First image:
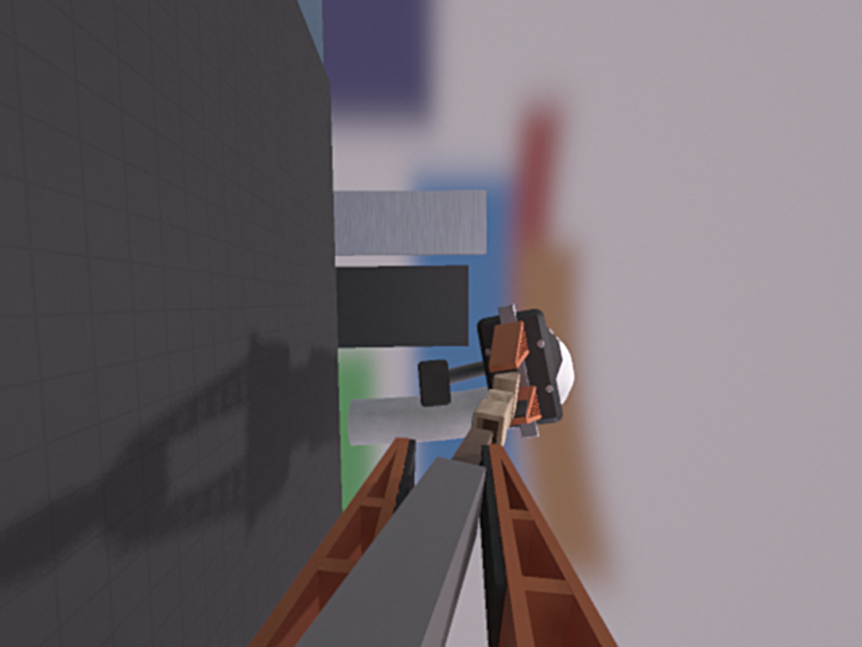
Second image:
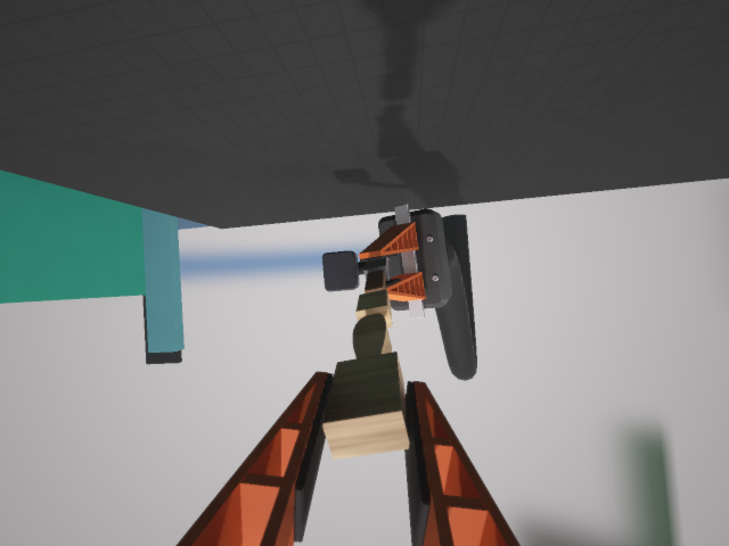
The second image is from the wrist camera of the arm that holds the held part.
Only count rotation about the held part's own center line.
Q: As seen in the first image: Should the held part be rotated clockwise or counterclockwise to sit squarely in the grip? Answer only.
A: counterclockwise

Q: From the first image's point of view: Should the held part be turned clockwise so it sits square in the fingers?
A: no

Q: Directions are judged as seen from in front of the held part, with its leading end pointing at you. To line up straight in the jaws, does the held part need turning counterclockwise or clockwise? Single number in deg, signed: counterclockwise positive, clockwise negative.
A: 18

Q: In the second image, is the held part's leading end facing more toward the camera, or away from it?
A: away

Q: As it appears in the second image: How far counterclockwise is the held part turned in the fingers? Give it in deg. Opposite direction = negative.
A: 18
